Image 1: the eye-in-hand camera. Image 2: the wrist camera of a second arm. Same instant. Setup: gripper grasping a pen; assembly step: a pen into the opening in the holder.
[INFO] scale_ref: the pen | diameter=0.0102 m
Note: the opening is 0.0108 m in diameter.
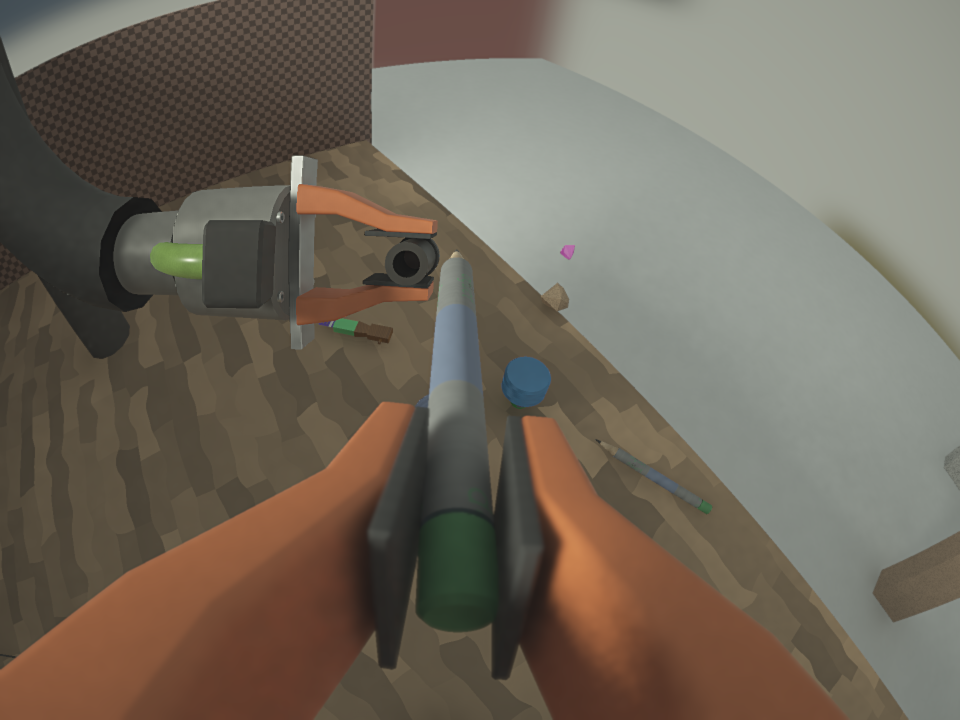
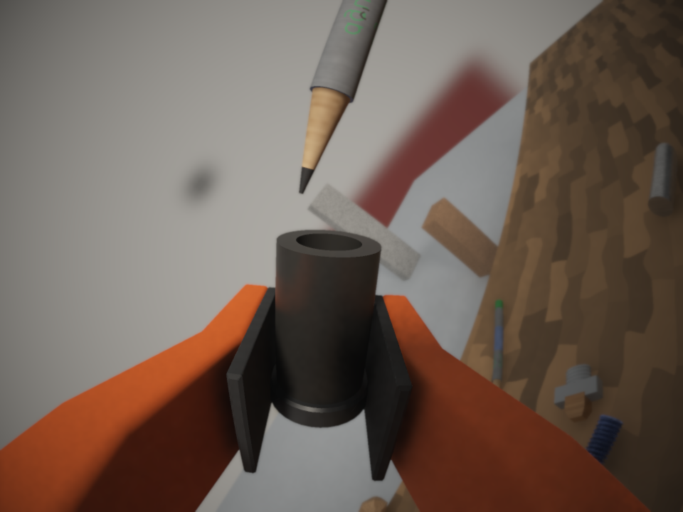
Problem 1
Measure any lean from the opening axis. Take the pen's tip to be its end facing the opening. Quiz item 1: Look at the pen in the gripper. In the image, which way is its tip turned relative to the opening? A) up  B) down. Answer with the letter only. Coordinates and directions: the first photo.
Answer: A
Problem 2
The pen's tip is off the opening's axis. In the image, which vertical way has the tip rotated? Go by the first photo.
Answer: Up
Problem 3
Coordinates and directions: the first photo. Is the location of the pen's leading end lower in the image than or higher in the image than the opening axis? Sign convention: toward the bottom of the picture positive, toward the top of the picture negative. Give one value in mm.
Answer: -5.4
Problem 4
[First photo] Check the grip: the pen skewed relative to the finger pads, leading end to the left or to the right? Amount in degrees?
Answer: Left, 5 degrees
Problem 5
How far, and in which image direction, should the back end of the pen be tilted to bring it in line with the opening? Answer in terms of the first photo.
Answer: 3° to the left
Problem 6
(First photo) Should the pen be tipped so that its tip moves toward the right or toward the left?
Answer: Its tip should move toward the right.
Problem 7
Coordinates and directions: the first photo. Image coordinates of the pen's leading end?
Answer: (456, 250)
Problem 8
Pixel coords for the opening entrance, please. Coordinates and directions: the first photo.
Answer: (406, 264)
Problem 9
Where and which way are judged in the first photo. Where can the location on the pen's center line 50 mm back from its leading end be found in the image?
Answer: (456, 306)
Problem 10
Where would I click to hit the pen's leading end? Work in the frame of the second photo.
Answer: (300, 193)
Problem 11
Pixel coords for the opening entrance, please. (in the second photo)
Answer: (329, 241)
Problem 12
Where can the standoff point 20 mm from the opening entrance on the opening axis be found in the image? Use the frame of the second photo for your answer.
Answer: (339, 117)
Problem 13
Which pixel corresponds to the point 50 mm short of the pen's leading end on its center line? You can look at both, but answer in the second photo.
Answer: (364, 2)
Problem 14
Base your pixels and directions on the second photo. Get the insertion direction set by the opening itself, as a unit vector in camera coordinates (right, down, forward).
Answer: [-0.08, 0.95, 0.29]
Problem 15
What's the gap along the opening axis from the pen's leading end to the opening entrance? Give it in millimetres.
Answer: 5.4 mm
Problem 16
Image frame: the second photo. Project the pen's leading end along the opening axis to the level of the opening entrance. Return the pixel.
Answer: (299, 217)
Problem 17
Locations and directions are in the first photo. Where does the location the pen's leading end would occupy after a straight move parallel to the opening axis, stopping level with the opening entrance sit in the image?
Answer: (457, 249)
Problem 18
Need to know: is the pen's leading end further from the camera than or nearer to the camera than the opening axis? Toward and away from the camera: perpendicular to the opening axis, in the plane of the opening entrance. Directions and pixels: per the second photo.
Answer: Further
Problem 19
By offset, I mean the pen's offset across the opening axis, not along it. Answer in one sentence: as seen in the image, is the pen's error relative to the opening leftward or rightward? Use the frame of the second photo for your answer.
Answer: Its error is leftward.
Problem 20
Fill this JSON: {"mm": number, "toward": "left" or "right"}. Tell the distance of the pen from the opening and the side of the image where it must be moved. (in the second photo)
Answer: {"mm": 5.9, "toward": "right"}
